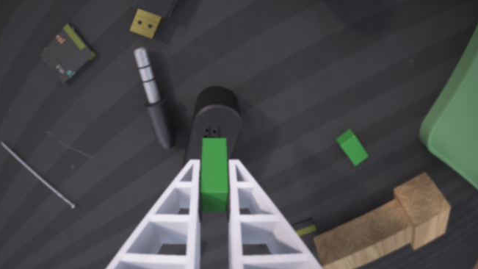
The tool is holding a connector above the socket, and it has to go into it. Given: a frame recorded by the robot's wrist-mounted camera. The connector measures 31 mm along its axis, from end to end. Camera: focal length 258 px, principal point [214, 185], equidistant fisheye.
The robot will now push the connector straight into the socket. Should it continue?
No. Tilt the connector's tail end 11 degrees toward the camera, pivoting on its tip. Turn it 14 degrees clockwise, as seen from its tail end. Shift the connector 2.1 mm left and 14.1 mm away from the camera. Then slide it straight in.
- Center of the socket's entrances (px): [209, 137]
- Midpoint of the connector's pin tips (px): [214, 134]
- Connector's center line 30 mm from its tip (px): [214, 199]
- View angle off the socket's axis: 32 degrees
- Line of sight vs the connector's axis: 42 degrees
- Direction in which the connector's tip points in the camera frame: [0.00, -0.80, 0.60]
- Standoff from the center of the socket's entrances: 20.4 mm
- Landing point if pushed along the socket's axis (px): [213, 111]
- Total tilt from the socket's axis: 11 degrees
